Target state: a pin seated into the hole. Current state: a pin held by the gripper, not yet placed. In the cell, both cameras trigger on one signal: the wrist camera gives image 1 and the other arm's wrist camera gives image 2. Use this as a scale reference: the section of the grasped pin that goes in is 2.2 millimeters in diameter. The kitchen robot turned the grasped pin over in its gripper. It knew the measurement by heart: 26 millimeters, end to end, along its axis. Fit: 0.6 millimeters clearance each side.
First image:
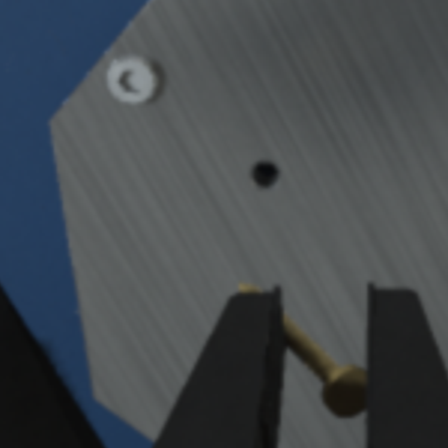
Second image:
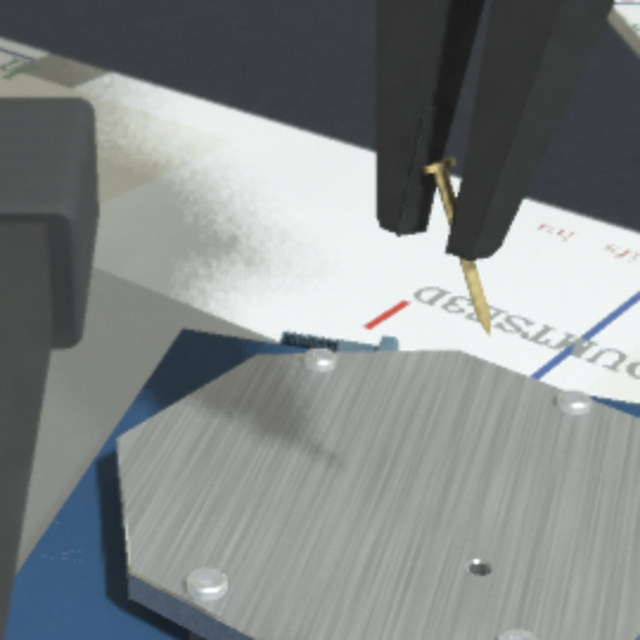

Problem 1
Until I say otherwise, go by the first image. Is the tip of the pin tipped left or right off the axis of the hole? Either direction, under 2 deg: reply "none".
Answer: Left
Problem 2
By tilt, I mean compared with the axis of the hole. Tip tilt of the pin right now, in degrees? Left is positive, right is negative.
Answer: +26°
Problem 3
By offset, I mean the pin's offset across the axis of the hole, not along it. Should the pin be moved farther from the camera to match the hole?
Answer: Yes
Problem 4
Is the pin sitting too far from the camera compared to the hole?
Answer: No
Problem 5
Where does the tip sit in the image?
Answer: (239, 283)
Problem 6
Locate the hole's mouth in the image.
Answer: (265, 175)
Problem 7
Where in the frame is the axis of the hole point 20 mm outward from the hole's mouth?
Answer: (251, 231)
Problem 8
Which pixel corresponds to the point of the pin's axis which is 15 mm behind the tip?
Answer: (298, 342)
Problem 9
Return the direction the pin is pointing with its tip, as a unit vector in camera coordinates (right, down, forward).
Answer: [-0.47, -0.36, 0.81]
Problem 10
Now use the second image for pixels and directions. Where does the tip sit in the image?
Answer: (489, 335)
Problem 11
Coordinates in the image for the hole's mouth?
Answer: (479, 567)
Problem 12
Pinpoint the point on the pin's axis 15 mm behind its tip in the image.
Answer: (460, 237)
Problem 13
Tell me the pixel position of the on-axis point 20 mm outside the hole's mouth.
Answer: (491, 457)
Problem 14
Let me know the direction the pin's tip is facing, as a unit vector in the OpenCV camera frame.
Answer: [0.29, 0.95, 0.07]
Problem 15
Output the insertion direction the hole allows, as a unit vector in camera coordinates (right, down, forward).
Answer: [-0.03, 0.91, 0.41]
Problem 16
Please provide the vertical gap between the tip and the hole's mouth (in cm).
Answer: 4.16 cm
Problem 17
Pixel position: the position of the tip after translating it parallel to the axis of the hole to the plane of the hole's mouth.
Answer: (465, 572)
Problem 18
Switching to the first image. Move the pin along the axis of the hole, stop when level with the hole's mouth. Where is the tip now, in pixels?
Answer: (270, 156)
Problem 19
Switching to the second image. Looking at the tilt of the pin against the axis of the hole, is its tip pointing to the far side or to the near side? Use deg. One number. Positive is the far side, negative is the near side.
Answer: -16
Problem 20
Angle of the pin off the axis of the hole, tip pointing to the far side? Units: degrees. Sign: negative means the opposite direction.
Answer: -16
